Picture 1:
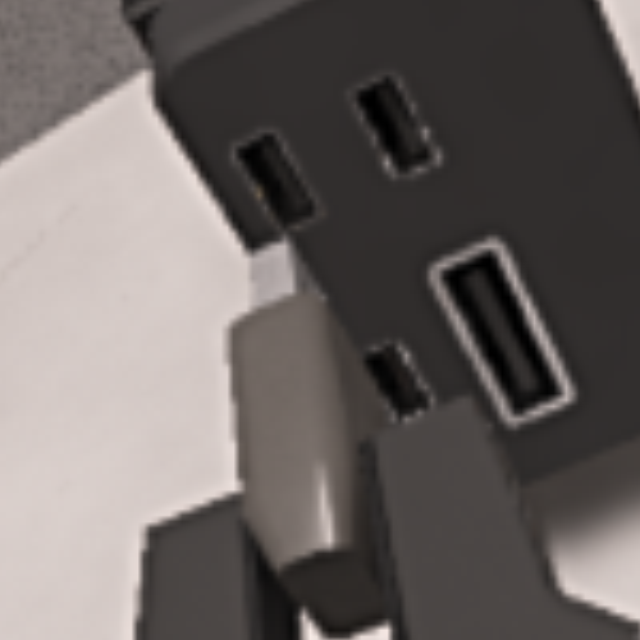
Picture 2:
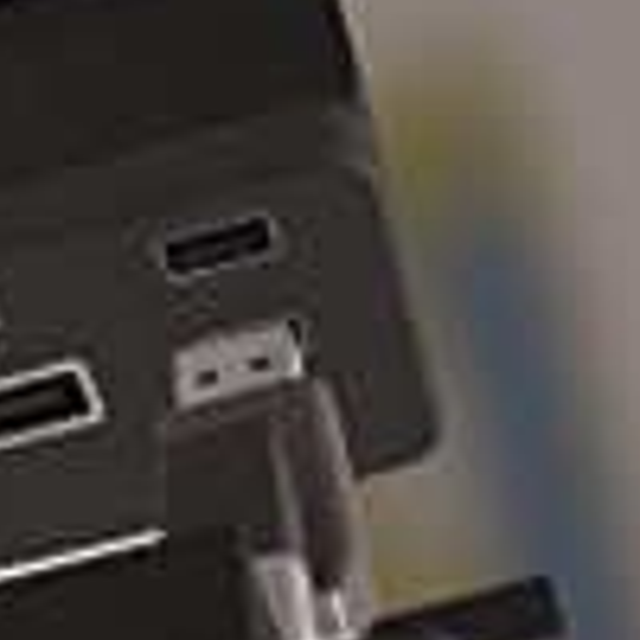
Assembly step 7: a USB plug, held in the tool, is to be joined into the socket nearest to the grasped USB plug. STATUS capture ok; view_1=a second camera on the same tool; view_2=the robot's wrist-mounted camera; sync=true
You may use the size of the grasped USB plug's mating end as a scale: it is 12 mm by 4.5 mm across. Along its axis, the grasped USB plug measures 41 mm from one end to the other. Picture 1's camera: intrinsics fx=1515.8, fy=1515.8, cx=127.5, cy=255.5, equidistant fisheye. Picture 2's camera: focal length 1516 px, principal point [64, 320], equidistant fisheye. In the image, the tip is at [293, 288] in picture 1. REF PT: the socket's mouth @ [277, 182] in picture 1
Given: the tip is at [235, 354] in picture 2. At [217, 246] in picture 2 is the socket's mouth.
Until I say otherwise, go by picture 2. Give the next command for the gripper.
It's lined up and straight, so slide it straight in.
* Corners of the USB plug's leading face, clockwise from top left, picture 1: [247, 255], [287, 236], [339, 320], [299, 337]
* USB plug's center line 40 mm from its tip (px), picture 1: [335, 583]
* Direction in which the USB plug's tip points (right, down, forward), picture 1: [0.00, -0.58, 0.82]
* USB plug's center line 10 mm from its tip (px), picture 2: [244, 416]
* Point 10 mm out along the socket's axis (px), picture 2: [225, 297]
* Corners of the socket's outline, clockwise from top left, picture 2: [158, 244], [265, 214], [276, 249], [171, 278]
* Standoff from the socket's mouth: 20 mm
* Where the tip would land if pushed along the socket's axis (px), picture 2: [218, 246]
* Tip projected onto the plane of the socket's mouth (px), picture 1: [277, 181]
